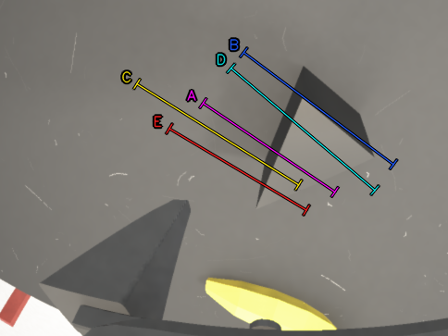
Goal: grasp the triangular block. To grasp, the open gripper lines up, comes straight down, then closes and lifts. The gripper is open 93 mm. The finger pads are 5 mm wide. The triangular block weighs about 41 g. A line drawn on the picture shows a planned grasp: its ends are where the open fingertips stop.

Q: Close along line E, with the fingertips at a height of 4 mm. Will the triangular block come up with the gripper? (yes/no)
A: no
